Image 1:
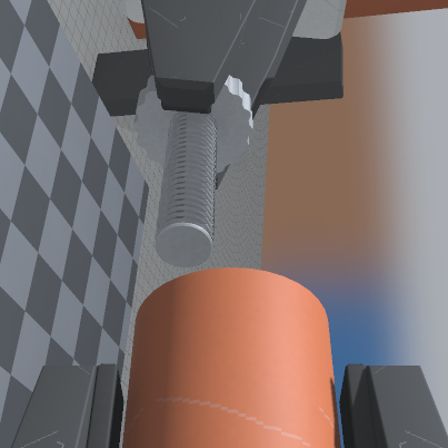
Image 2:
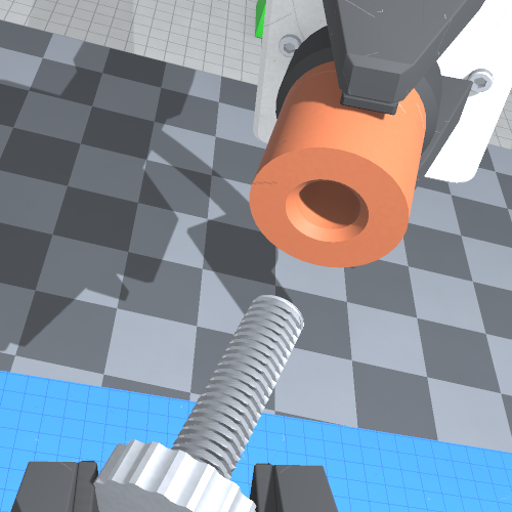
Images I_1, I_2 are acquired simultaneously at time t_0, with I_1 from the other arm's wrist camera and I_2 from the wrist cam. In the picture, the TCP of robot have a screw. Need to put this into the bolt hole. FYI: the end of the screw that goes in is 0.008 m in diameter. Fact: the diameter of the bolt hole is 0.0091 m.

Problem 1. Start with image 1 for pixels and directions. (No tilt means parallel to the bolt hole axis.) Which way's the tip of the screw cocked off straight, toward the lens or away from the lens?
Toward
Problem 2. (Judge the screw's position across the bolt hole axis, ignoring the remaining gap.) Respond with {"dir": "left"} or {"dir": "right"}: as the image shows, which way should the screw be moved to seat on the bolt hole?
{"dir": "right"}
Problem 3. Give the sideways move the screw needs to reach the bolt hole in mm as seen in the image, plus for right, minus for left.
+6.2 mm
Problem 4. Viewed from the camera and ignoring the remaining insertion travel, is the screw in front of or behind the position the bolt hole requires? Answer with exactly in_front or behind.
behind
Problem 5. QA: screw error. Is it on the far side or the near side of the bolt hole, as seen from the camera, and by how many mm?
Far side, 3.0 mm
